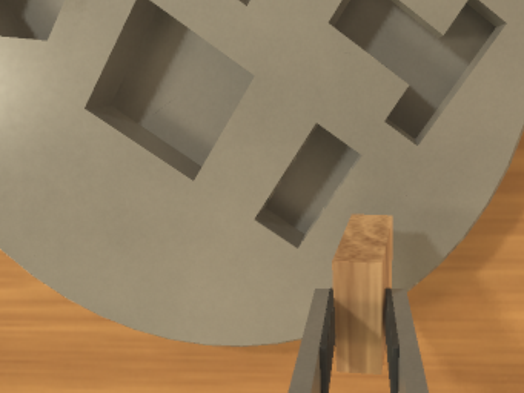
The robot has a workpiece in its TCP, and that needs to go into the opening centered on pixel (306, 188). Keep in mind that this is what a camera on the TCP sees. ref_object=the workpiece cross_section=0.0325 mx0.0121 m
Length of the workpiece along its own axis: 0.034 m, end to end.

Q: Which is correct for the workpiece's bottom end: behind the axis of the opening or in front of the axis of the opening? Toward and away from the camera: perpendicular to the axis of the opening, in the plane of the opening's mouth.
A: behind
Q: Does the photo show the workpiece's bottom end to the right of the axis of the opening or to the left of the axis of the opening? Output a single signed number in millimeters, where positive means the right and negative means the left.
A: 26.8
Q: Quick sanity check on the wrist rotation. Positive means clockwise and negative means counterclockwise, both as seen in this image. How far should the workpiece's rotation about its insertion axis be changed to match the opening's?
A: 35.2°
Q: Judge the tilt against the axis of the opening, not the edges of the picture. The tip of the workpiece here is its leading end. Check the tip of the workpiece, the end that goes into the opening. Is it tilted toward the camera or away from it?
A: Toward the camera
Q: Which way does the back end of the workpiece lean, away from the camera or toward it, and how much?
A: Away from the camera, 6.9 degrees.
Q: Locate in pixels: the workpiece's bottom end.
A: (372, 265)
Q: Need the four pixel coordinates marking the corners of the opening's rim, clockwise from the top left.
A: (316, 122), (362, 155), (297, 248), (254, 219)
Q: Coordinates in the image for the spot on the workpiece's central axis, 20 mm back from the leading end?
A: (364, 295)
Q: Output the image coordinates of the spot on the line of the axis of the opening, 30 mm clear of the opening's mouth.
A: (291, 211)
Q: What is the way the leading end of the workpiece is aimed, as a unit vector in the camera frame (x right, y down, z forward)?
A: [0.12, -0.46, 0.88]
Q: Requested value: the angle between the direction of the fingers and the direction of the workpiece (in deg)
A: 11.2
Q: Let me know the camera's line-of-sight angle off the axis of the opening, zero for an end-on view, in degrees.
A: 14.2
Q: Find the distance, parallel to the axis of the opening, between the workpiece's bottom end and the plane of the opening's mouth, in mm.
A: Hard to tell from nearly end-on: probably 3 to 22 mm. A side view would help.
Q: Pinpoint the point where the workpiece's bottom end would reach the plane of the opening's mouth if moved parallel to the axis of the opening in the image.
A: (373, 249)
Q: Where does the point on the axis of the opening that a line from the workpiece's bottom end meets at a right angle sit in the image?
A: (299, 198)
